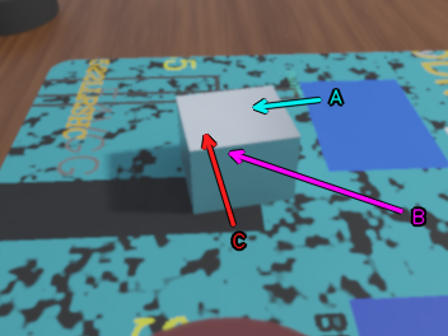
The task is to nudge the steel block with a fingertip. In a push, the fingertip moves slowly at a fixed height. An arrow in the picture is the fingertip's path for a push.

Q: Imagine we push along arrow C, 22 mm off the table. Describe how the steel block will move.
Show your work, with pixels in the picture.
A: The push goes from (233, 224) to (206, 136).
In the picture, it goes mostly up.
The center of mass is at (234, 147). Projected to the push's height, it's at (234, 126).
The push's line passes left of the center of mass.
Pushing up, left of the center of mass, turns it clockwise.
Answer: It slides, and turns clockwise by about 30° (seen from above).
